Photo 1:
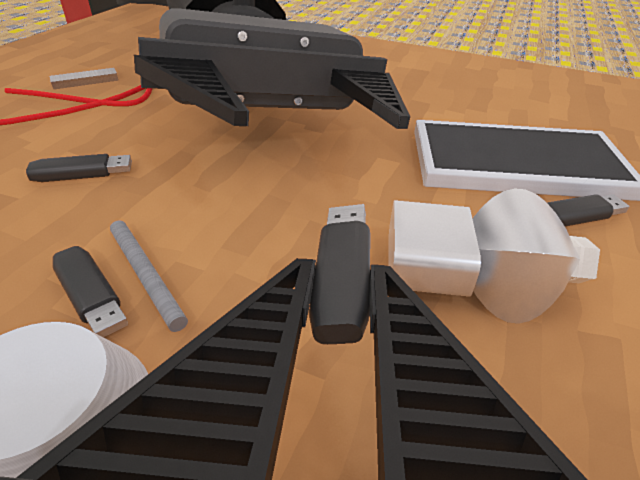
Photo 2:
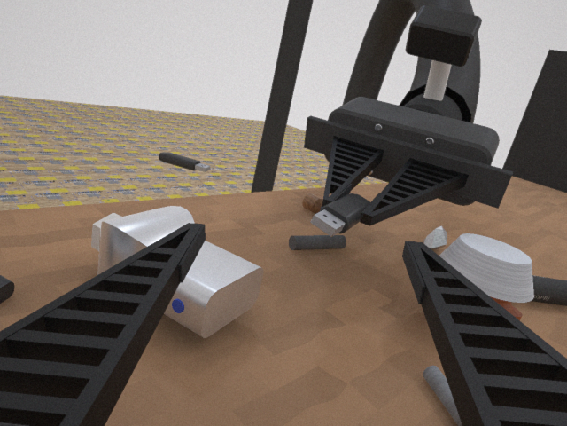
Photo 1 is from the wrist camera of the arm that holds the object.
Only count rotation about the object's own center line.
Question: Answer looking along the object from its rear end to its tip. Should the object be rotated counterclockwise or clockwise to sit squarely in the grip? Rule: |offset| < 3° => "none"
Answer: Clockwise
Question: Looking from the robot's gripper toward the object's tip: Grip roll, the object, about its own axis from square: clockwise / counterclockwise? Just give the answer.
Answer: Counterclockwise
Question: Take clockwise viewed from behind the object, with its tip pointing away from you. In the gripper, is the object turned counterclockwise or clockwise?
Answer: Counterclockwise
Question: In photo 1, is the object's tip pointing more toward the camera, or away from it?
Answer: Away
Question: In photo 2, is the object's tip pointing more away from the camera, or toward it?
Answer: Toward
